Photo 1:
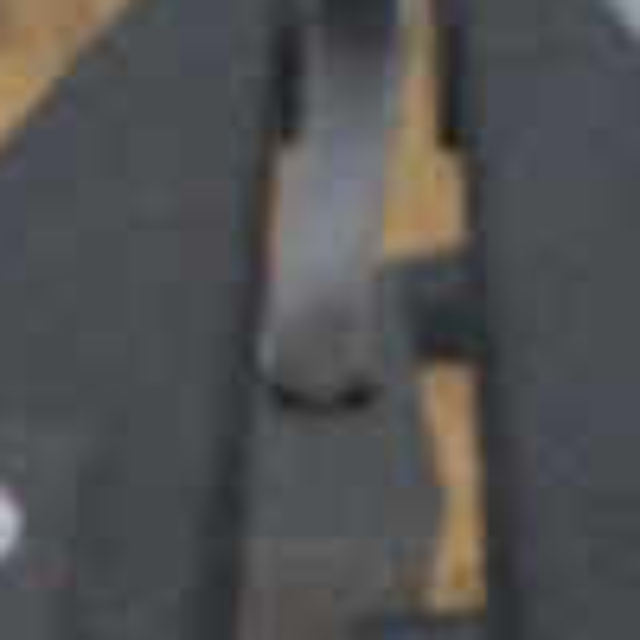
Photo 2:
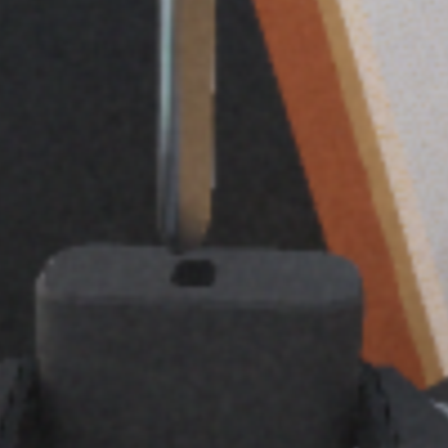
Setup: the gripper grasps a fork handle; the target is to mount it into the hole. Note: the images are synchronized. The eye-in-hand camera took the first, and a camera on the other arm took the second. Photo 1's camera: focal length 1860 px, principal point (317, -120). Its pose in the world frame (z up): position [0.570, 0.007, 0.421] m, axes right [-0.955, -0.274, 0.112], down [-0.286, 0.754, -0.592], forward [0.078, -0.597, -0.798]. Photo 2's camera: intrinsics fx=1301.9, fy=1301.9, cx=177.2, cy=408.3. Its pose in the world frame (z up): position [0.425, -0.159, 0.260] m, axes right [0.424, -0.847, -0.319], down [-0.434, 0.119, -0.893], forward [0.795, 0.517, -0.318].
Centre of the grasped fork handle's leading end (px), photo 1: (308, 388)
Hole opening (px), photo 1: (322, 392)
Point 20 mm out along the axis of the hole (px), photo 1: (340, 264)
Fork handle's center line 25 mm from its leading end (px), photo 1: (331, 224)
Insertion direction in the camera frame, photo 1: [-0.10, 0.83, 0.55]
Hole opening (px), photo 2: (194, 273)
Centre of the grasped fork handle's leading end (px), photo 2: (184, 250)
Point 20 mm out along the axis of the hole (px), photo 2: (197, 119)
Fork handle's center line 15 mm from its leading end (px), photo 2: (186, 135)
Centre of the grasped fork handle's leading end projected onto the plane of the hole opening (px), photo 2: (184, 268)
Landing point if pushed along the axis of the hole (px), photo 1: (306, 403)
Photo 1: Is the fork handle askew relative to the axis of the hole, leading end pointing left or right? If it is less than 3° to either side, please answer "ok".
ok
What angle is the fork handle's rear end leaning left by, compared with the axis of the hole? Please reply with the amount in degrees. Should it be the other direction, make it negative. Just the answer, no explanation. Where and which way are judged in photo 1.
0
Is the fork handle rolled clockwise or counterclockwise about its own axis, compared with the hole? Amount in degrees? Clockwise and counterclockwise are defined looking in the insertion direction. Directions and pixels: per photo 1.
27° clockwise
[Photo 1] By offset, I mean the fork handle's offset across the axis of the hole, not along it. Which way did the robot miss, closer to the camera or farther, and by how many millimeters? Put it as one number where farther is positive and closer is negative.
-2.0 mm
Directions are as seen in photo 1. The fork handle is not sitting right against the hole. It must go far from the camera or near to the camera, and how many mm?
Far from the camera, by 2.0 mm.
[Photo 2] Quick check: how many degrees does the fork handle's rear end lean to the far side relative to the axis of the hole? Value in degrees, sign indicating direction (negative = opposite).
0
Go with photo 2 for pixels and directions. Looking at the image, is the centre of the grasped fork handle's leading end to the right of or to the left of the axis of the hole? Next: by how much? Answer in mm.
1.4 mm left
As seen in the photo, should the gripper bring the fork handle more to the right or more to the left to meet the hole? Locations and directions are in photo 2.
It should bring it more to the right.
